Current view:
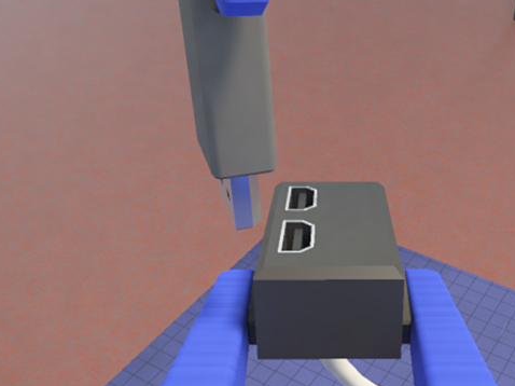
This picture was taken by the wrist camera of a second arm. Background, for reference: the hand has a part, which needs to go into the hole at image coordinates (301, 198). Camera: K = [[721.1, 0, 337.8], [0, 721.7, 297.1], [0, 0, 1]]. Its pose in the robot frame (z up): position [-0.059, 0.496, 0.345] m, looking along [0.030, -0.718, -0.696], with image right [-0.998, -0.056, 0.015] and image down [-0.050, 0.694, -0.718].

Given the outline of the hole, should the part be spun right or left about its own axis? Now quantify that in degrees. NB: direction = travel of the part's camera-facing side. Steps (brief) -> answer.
Across its tip, its midline runs from (227, 211) to (255, 207)
Matched to the hole, that would run from (227, 209) to (255, 208)
So it's rolled about 17° right
=> 17° left

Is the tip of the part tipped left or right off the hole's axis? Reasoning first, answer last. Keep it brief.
Tip at (241, 209)
20 mm back along its center line: (228, 83)
If it were straight, that would be at (233, 79)
The difference has a component of 4.9 px left
At about 6.92 px/mm, that's 4.9 / 6.92 = 0.7 mm
Its tail end leans asin(0.7 / 20) = 2° that way, so its tip points right
=> right

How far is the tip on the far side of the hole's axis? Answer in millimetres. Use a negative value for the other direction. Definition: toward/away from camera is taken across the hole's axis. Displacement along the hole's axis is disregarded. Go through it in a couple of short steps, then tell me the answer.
Tip at (241, 209), hole at (301, 198)
Gap along the axis ≈ 7.5 mm
Pushed straight in, it lands at (244, 252)
Its miss has a component of 52.2 px to the near side
Scale that way ≈ 1.88 px/mm
Offset = 52.2 / 1.88 = 27.8 mm
=> -27.8

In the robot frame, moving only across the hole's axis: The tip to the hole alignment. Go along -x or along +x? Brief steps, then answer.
Move right ≈ 10.7 mm, along [-0.99, -0.14, -0.01]
Move to the far side ≈ 27.8 mm, along [0.14, -0.94, -0.31]
x: 10.7 × -0.99 + 27.8 × 0.14 = -6.7 mm
=> -x

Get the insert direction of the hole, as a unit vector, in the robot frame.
[-0.03, 0.31, -0.95]

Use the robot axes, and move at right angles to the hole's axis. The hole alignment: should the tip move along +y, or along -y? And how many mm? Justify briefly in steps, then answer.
Move right ≈ 10.7 mm, along [-0.99, -0.14, -0.01]
Move to the far side ≈ 27.8 mm, along [0.14, -0.94, -0.31]
y: 10.7 × -0.14 + 27.8 × -0.94 = -27.6 mm
=> 27.6 mm -y

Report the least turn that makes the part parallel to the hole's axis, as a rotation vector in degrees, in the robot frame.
[8, -1, -1]

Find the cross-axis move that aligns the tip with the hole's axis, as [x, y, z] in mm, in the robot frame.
[-6.7, -27.6, -8.8]

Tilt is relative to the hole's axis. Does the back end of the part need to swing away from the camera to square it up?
Yes

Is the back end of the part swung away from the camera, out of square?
No

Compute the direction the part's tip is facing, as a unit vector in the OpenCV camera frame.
[0.02, 0.84, 0.55]

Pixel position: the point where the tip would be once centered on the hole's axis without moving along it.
(301, 161)
